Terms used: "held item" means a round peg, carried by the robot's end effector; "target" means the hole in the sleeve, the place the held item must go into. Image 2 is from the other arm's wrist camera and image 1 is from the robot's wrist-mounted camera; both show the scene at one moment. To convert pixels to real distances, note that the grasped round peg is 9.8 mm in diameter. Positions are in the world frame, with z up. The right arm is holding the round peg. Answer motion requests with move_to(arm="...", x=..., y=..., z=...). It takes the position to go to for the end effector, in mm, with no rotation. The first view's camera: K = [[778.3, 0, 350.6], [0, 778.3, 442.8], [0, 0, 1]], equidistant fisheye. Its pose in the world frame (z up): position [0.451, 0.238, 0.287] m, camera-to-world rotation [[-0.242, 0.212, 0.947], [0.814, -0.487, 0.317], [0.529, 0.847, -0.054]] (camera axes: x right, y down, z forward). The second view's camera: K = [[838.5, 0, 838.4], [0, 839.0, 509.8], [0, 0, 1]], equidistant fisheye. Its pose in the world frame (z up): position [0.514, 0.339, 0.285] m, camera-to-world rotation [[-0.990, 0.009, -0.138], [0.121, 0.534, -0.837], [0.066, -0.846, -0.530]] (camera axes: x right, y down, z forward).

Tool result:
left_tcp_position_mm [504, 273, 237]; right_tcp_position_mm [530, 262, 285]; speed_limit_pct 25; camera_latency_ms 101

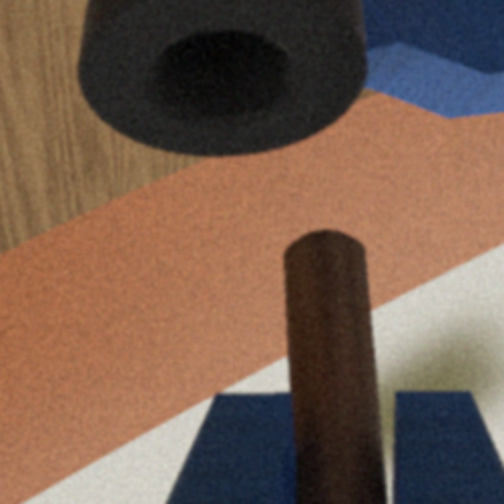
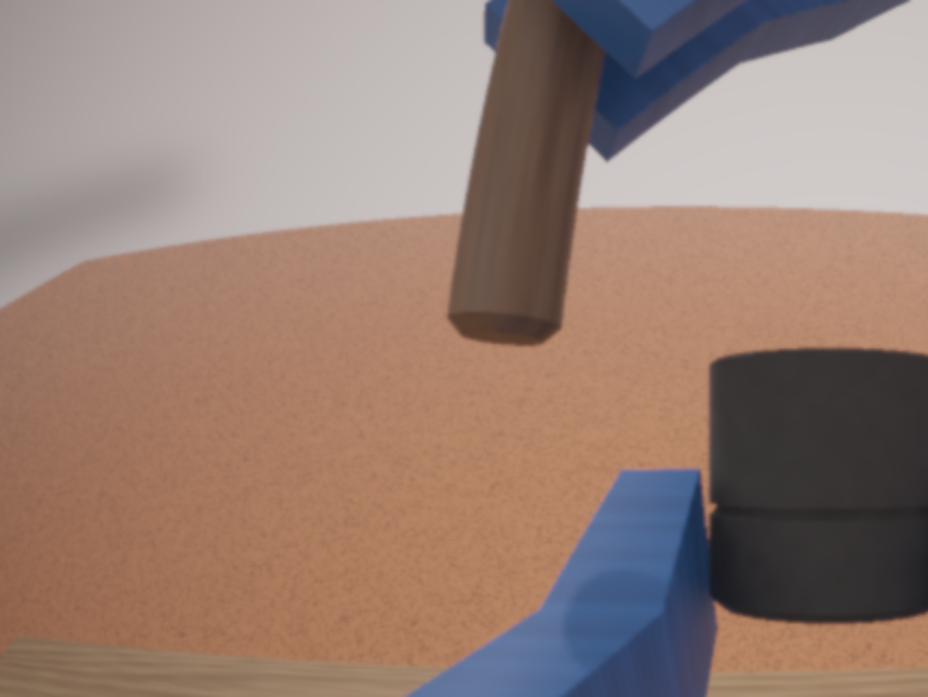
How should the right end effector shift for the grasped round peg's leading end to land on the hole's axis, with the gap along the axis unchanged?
move_to(arm="right", x=501, y=249, z=278)
